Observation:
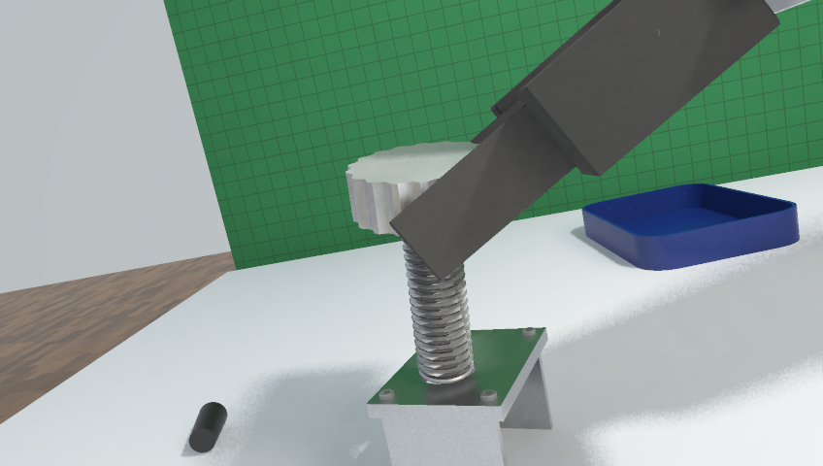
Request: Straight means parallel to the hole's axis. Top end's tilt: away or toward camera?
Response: toward

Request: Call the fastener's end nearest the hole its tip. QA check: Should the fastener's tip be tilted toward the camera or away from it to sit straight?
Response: The tip should be tilted 10.0° toward the camera.

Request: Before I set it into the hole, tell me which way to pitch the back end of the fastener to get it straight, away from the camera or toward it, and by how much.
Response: Away from the camera by 10.0°

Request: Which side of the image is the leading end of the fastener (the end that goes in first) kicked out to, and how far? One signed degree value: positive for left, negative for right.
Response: 4.6°

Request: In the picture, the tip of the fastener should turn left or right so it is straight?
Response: right

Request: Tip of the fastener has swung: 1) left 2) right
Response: 1

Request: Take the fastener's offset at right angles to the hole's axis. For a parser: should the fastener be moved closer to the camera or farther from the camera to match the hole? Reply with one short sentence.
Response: It should be moved farther from the camera.

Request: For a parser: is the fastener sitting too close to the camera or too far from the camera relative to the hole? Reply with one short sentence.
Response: It is too close to the camera.
